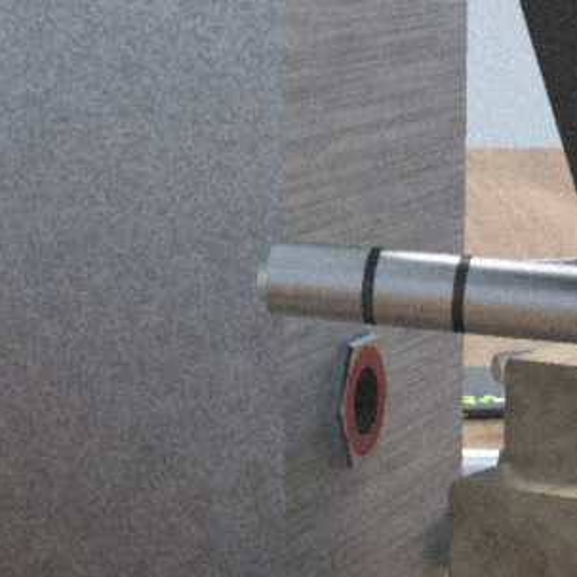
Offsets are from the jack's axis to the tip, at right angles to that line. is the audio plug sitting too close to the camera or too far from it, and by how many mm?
too close to the camera, 34.3 mm

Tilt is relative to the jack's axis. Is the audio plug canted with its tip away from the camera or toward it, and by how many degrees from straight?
Tip toward the camera, 8°

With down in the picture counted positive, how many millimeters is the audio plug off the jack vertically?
-10.4 mm

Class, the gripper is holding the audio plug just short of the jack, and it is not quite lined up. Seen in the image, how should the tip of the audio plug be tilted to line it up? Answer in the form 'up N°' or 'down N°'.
down 2°

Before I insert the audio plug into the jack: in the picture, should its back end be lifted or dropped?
Lifted
